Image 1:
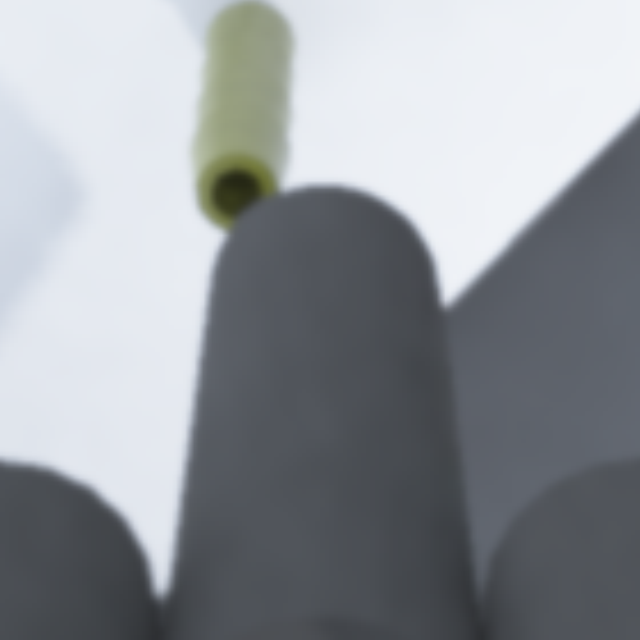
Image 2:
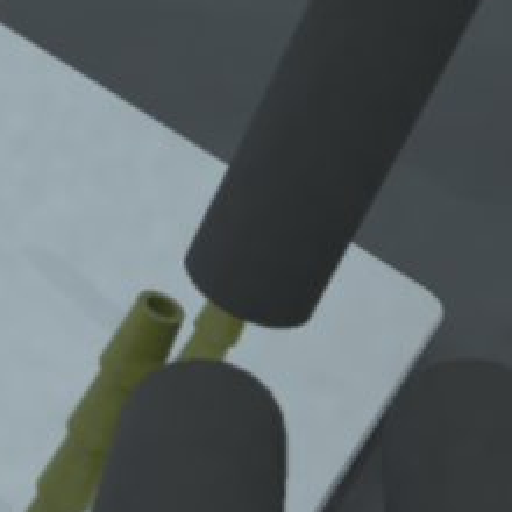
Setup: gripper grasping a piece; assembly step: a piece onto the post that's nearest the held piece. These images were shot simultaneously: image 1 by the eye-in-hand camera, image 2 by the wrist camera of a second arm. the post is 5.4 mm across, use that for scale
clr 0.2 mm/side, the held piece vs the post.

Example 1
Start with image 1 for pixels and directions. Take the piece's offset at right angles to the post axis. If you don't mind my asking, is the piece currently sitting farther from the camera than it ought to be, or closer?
farther

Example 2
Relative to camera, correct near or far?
Near

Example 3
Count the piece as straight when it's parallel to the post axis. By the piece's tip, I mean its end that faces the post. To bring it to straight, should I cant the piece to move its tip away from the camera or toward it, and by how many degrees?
Tip toward the camera, 2°

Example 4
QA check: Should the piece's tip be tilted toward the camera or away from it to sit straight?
The tip should be tilted 2° toward the camera.

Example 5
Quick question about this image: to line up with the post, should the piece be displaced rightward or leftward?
It should be displaced leftward.

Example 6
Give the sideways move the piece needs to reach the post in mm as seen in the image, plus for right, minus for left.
-4.4 mm
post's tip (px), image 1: (237, 194)
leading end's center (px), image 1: (324, 293)
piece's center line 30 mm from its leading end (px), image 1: (322, 522)
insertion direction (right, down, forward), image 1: [0.00, -0.35, 0.94]
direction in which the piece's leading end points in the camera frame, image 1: [0.00, -0.31, 0.95]
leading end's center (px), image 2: (247, 288)
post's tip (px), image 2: (161, 306)
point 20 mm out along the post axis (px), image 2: (266, 105)
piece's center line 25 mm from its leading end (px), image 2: (385, 17)
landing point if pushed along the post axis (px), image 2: (219, 339)
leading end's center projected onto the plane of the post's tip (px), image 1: (324, 257)

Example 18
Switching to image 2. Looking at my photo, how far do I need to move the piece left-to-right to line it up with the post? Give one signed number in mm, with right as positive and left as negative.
-5.4 mm

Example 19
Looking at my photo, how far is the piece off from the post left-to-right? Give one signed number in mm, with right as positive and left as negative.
+5.4 mm
